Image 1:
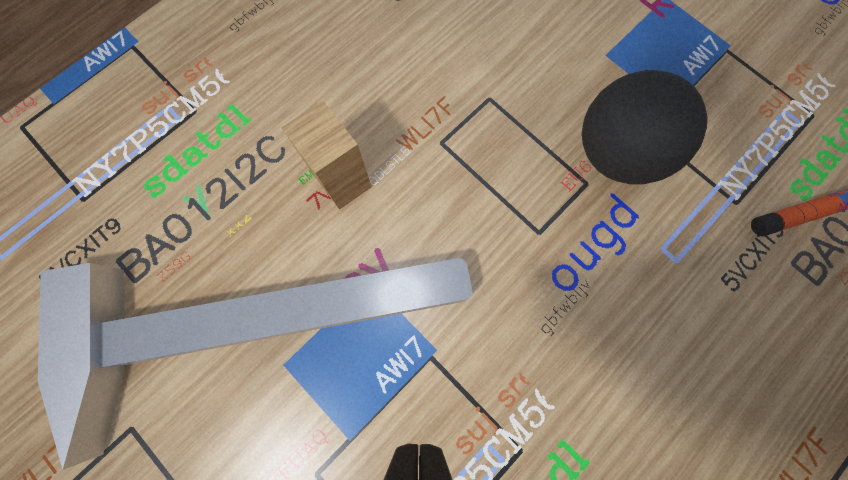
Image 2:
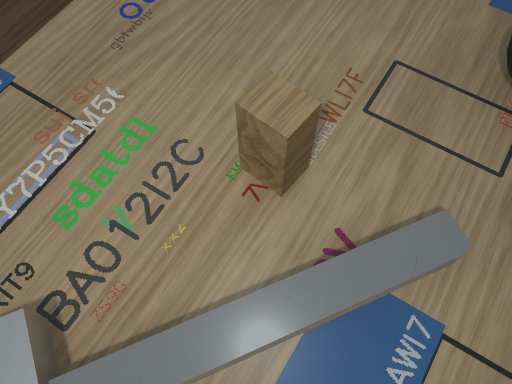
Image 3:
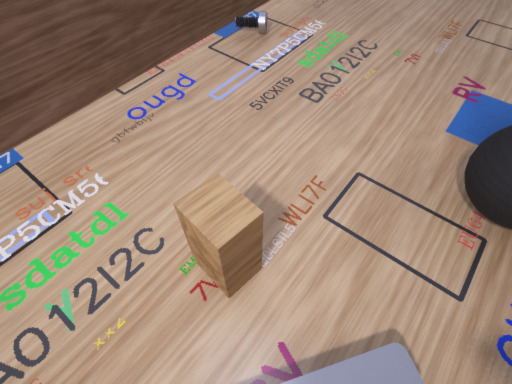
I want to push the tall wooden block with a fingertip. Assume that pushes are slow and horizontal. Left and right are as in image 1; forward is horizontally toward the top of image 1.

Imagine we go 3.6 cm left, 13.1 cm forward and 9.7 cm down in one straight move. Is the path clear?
No
